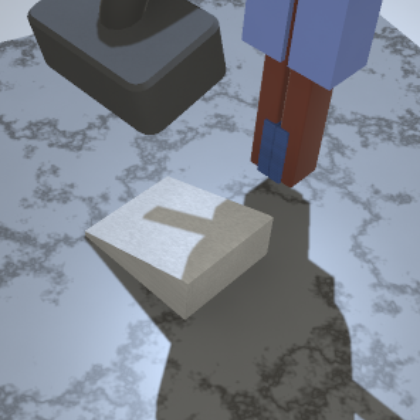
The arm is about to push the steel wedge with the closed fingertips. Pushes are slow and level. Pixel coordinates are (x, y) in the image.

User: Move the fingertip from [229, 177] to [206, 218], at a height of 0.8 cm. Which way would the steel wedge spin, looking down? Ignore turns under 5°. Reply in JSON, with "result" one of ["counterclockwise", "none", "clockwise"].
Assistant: {"result": "none"}
